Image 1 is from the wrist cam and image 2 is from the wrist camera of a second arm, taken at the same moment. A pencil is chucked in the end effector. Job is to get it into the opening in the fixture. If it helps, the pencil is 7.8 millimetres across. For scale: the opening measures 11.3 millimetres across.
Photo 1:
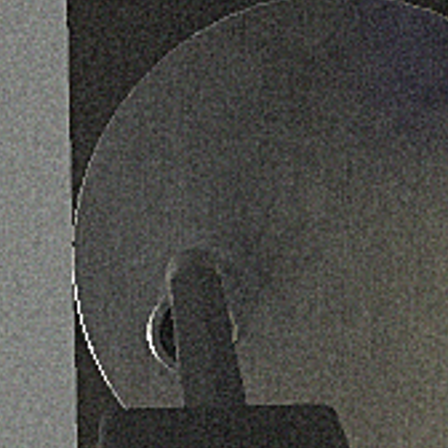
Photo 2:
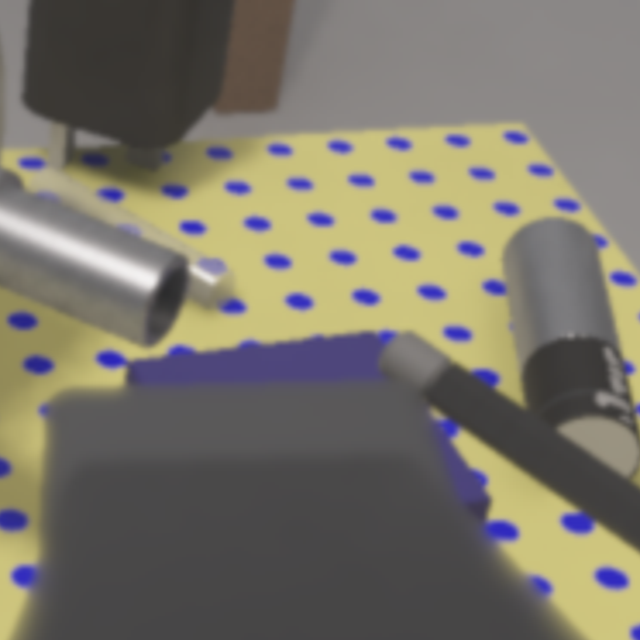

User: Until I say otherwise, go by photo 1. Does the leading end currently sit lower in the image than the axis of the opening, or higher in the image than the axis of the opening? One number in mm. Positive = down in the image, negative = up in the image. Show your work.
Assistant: Leading end at (192, 272), opening at (191, 332)
Gap along the axis ≈ 30.1 mm
Pushed straight in, it lands at (208, 249)
Its miss has a component of 83.9 px up in the image
Scale that way ≈ 5.95 px/mm
Offset = 83.9 / 5.95 = 14.1 mm
Answer: -14.1

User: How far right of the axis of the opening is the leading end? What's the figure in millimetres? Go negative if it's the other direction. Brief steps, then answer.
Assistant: Leading end at (192, 272), opening at (191, 332)
Gap along the axis ≈ 30.1 mm
Pushed straight in, it lands at (208, 249)
Its miss has a component of 15.1 px right
Scale that way ≈ 5.94 px/mm
Offset = 15.1 / 5.94 = 2.5 mm
Answer: 2.5

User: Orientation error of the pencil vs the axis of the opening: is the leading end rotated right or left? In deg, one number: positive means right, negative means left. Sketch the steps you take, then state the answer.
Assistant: Leading end at (192, 272)
30 mm back along its center line: (203, 345)
If it were straight, that would be at (171, 303)
The difference has a component of 33.1 px right
At about 8.14 px/mm, that's 33.1 / 8.14 = 4.1 mm
Its rear end leans asin(4.1 / 30) = 8° that way, so its leading end points left
Answer: -8

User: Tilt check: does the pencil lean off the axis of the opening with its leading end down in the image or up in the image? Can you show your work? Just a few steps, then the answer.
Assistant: Leading end at (192, 272)
30 mm back along its center line: (203, 345)
If it were straight, that would be at (171, 303)
The difference has a component of 41.7 px down in the image
At about 8.11 px/mm, that's 41.7 / 8.11 = 5.1 mm
Its rear end leans asin(5.1 / 30) = 10° that way, so its leading end points up in the image
Answer: Up

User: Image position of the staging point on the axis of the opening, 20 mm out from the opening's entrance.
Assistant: (180, 355)

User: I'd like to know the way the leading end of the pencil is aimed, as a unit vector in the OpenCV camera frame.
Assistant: [0.03, -0.41, 0.91]

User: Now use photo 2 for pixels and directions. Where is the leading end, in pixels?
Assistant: (391, 348)

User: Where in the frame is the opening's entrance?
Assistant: (167, 302)

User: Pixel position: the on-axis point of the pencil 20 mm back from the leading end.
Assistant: (502, 425)

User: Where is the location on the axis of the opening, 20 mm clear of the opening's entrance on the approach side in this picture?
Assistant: (289, 353)

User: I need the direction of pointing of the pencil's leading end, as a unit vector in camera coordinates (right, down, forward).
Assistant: [-0.72, -0.56, 0.42]

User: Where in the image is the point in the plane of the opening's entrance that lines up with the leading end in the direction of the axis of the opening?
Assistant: (210, 275)

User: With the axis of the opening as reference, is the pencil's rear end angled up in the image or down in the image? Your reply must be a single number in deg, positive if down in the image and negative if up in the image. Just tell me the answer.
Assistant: 12

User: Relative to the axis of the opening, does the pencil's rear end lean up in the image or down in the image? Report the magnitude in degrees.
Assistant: 12° down

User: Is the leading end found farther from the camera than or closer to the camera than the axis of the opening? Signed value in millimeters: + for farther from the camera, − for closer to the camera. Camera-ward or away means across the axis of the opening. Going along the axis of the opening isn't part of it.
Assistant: 12.9

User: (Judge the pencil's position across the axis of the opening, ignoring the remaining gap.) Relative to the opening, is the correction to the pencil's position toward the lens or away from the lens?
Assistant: Toward the lens
